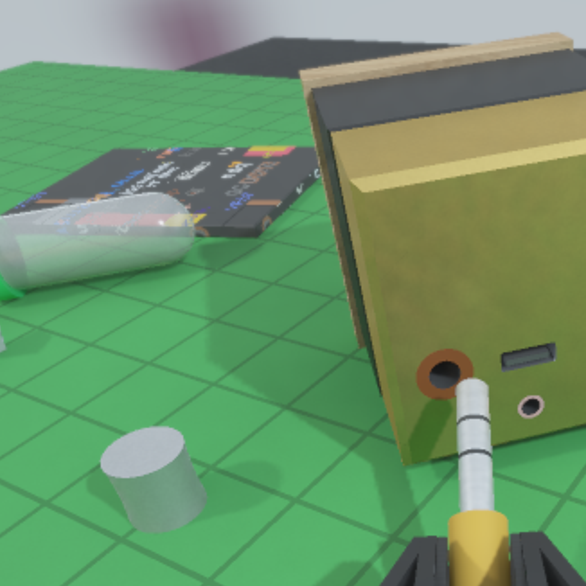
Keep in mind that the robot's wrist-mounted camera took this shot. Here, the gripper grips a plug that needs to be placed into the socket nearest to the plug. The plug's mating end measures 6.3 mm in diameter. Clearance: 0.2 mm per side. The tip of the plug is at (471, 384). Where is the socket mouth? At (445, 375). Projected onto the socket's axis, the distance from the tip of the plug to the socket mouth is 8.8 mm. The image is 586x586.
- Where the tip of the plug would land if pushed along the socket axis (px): (461, 362)
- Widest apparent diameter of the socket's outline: 33 px
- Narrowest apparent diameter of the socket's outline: 27 px
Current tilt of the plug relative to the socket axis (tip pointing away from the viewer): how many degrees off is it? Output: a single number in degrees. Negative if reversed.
-18
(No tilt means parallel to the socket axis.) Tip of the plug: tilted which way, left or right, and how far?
18° to the right
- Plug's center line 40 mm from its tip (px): (480, 574)
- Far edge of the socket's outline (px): (450, 387)
